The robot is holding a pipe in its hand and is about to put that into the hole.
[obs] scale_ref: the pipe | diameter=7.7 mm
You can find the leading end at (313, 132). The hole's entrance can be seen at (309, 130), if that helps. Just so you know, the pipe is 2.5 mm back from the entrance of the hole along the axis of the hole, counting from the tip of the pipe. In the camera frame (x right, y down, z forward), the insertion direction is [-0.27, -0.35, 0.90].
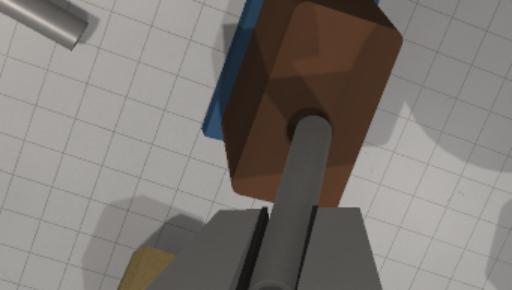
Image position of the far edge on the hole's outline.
(316, 149)
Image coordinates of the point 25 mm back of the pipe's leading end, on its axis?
(300, 185)
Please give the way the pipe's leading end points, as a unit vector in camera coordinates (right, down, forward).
[-0.02, -0.37, 0.93]
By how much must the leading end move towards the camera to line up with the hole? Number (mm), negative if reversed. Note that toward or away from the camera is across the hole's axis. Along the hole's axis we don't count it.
-0.3
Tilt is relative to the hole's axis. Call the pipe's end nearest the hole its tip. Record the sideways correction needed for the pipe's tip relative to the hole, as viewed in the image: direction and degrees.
Left, 14°
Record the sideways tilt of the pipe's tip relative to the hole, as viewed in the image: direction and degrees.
Right, 14°
